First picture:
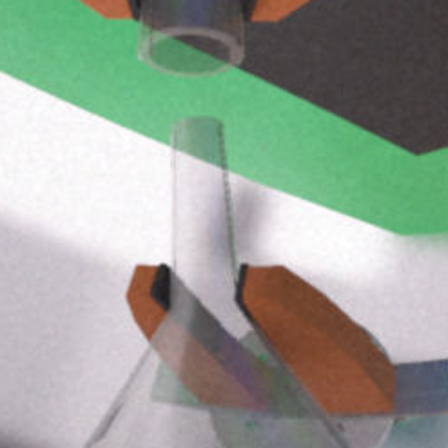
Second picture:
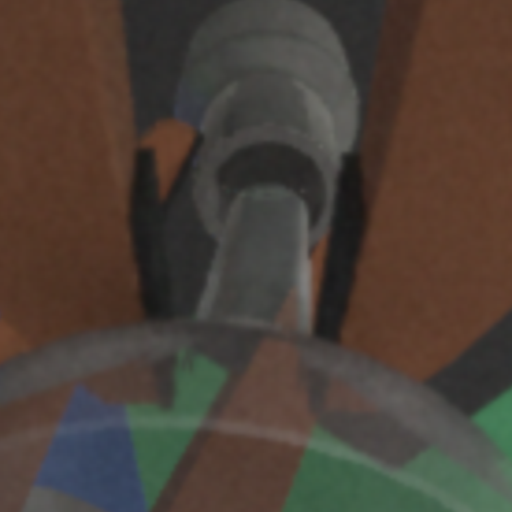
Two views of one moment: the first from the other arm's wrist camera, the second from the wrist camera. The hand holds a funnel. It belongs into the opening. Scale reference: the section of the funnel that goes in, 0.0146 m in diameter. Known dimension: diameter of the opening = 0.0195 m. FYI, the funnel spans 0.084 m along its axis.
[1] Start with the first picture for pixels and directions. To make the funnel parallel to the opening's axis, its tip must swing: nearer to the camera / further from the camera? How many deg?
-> Nearer, 1.4°

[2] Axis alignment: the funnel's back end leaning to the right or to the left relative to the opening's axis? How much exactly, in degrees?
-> Right, 3.8°

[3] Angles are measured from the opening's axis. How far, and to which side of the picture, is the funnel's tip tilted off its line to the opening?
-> 3.8° to the left
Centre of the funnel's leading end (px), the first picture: (196, 125)
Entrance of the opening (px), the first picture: (190, 55)
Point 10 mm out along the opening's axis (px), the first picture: (189, 94)
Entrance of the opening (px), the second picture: (268, 195)
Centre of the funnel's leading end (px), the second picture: (268, 218)
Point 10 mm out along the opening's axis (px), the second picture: (269, 221)
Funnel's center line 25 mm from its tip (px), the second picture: (256, 303)
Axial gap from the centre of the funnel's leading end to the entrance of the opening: 16.2 mm
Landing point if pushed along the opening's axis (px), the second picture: (267, 176)
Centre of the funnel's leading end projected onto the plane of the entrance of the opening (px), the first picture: (198, 61)
